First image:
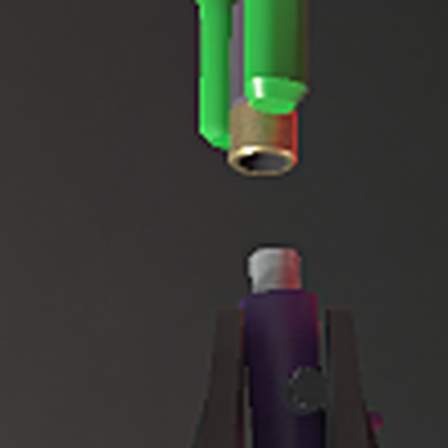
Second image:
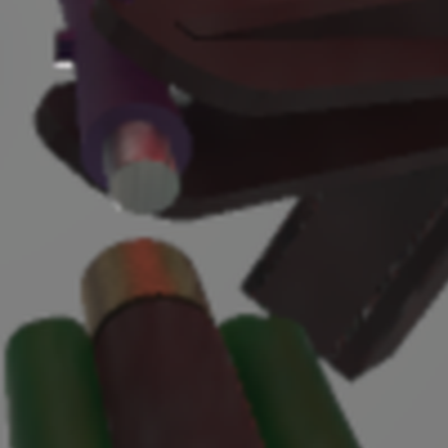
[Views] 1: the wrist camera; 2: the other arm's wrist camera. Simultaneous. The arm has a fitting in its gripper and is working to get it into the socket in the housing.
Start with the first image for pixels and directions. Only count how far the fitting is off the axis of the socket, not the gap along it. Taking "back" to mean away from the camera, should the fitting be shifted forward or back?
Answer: back
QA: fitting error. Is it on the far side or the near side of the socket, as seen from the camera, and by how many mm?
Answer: Near side, 2.5 mm
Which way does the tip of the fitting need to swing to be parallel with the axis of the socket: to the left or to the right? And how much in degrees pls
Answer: right, 5 deg
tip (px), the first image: x=274, y=255
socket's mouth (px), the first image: x=262, y=163
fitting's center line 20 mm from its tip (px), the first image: x=286, y=410
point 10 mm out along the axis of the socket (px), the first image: x=262, y=233
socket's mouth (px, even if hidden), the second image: x=138, y=285
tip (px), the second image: x=144, y=187
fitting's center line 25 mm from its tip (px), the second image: x=113, y=54
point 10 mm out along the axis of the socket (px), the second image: x=118, y=215
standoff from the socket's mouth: 13.9 mm
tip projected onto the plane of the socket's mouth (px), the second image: x=176, y=281
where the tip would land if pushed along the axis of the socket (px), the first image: x=274, y=155
